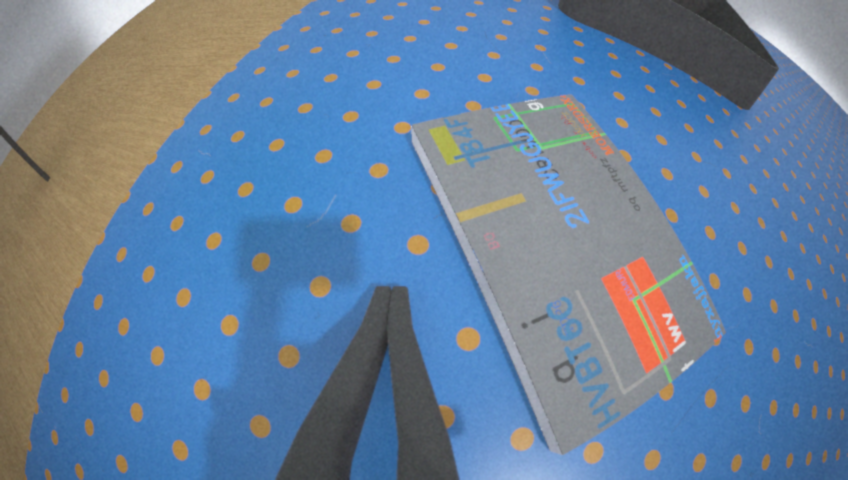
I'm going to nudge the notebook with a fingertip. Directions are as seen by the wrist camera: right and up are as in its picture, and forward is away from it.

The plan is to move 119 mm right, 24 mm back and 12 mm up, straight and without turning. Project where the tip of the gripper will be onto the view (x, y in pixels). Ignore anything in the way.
[713, 263]

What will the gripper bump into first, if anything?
The notebook

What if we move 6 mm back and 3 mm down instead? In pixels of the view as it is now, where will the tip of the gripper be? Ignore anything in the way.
[390, 311]

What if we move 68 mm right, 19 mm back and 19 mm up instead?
[601, 245]

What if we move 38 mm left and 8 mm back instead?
[280, 300]

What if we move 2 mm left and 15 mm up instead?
[386, 256]
